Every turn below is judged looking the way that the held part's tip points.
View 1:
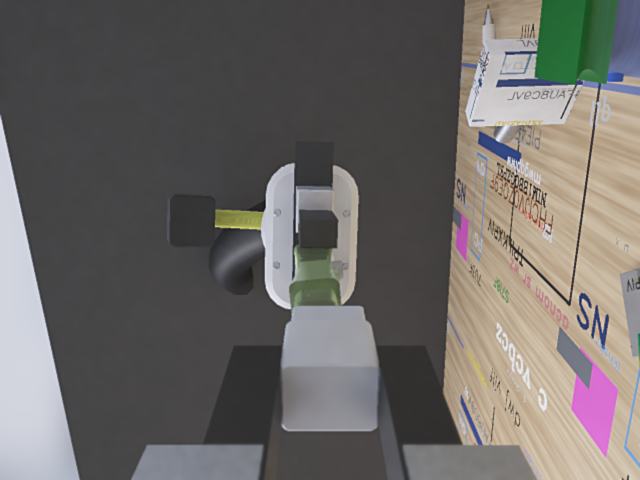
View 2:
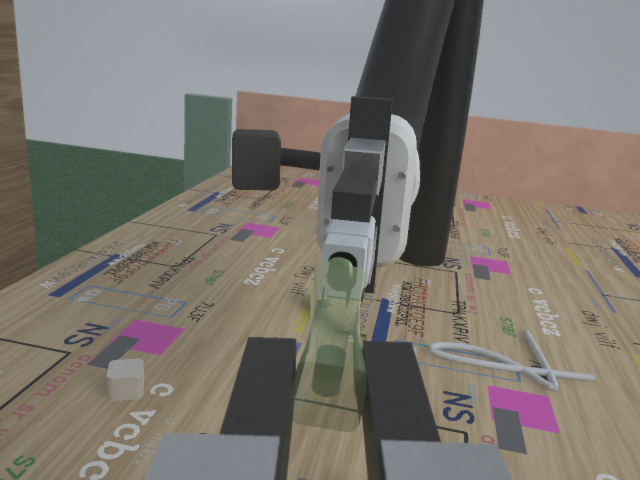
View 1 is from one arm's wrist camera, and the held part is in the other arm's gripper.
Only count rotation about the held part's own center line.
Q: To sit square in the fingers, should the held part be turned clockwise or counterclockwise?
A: Counterclockwise
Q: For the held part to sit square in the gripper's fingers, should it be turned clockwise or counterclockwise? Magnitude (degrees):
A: 7 degrees counterclockwise
